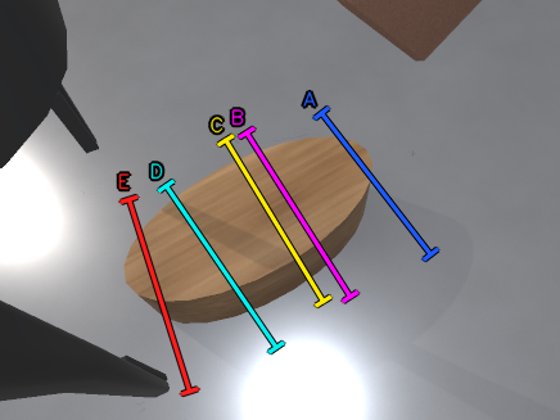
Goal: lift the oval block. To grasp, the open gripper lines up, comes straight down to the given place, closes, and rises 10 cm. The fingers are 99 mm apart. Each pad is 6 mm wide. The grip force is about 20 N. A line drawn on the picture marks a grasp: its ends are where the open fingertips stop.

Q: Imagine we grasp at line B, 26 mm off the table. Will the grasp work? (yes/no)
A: yes
